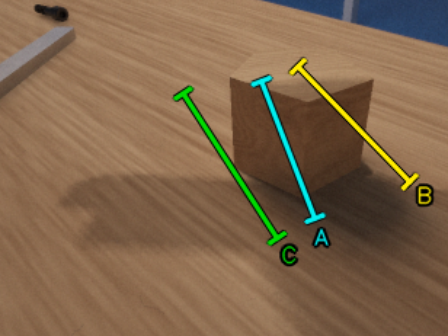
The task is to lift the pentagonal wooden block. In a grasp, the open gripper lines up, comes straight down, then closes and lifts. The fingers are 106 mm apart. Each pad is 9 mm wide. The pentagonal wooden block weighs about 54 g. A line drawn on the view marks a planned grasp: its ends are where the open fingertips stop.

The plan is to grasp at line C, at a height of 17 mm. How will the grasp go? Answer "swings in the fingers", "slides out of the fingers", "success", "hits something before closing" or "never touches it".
never touches it
